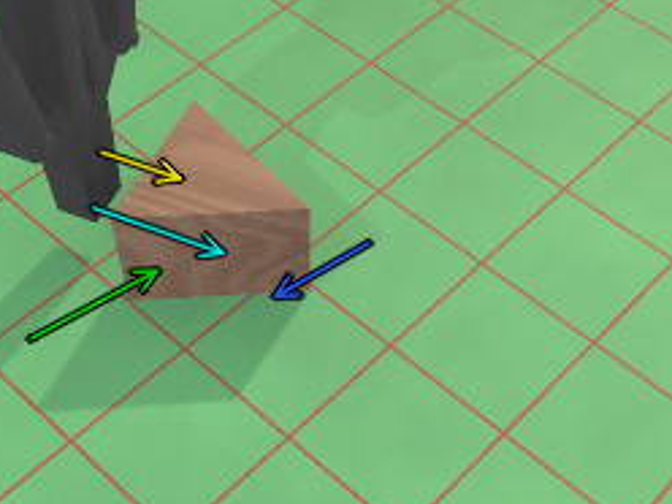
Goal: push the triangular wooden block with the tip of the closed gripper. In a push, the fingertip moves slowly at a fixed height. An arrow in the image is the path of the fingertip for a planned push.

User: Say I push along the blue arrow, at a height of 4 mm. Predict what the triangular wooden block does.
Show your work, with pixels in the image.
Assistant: The push goes from [369, 243] to [275, 296].
In the image, it goes mostly left.
The center of mass is at [209, 217]. Projected to the push's height, it's at [213, 247].
The push's line passes below the center of mass.
Pushing left, below the center of mass, turns it clockwise.
Answer: It slides, and turns clockwise by about 35° (seen from above).
